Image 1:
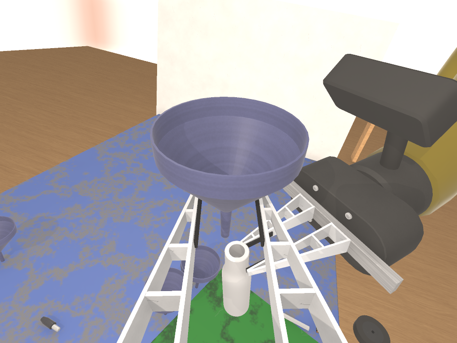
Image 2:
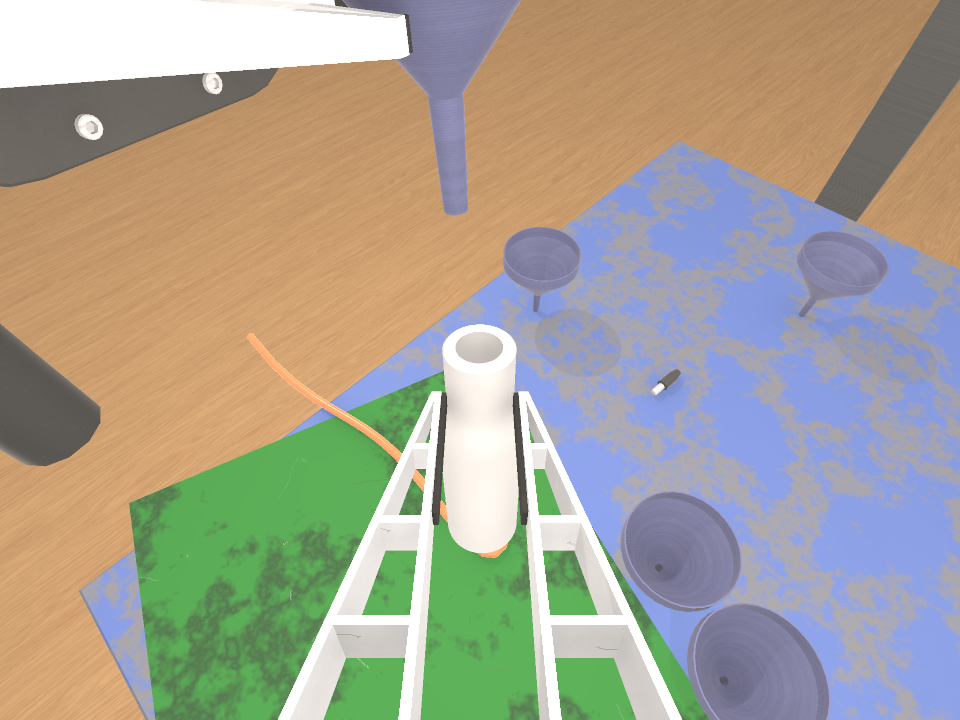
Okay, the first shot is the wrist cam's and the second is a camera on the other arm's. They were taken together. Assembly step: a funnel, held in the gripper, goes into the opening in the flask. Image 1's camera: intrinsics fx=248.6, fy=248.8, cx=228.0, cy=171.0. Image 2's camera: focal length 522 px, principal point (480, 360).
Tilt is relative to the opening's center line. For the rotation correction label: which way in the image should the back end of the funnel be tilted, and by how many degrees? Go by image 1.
Left, 3°
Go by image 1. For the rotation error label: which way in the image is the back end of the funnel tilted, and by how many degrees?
Right, 3°
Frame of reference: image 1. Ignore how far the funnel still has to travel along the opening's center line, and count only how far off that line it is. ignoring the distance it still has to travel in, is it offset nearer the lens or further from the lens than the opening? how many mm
nearer the lens, 8.5 mm
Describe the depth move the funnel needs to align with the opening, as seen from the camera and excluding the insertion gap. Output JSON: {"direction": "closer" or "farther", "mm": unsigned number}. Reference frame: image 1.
{"direction": "farther", "mm": 8.5}
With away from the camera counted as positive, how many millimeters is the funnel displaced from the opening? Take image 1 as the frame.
-8.5 mm
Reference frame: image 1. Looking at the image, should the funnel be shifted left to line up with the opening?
No
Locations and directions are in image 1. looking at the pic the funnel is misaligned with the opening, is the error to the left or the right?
to the left
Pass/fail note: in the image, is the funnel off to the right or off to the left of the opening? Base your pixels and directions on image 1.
Off to the left
